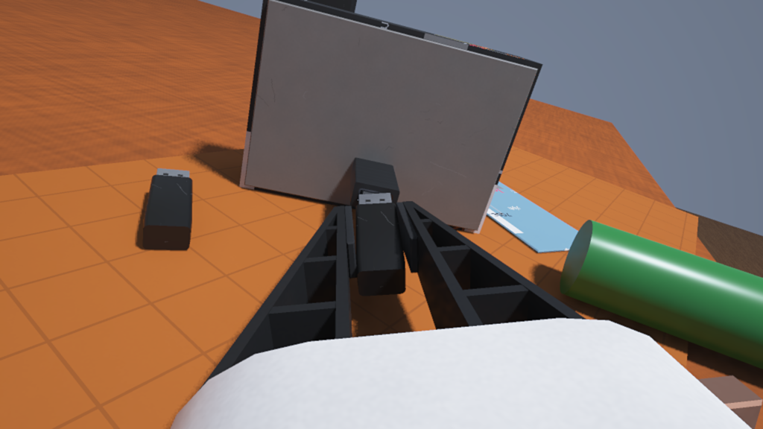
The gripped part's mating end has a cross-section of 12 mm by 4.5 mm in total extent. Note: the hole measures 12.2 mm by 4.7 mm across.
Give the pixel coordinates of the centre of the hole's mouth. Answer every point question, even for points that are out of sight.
(374, 198)
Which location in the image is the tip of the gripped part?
(374, 198)
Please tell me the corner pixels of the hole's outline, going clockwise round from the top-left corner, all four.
(360, 189), (391, 195), (388, 206), (357, 200)
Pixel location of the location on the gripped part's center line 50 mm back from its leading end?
(381, 279)
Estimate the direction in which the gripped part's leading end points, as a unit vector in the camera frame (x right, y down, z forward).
[-0.05, -0.48, 0.87]
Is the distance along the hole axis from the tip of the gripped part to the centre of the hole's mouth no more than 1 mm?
Yes
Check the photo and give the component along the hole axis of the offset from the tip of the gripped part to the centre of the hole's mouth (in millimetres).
0 mm
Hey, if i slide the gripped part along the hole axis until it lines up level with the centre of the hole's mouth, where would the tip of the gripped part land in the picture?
(374, 198)
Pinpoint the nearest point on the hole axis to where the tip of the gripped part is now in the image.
(374, 198)
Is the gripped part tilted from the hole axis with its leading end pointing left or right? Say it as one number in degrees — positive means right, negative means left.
0.9
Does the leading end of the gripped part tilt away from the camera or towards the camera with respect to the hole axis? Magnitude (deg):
Towards, 4.0°
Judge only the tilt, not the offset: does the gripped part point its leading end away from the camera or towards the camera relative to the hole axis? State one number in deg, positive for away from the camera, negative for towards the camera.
-4.0
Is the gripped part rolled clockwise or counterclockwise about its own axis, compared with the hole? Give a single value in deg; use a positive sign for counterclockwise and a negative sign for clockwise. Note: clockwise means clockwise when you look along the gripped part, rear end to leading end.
15.9
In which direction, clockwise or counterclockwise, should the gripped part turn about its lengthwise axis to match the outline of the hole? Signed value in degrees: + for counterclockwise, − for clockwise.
-15.9
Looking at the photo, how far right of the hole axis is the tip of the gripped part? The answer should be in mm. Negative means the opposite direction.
0
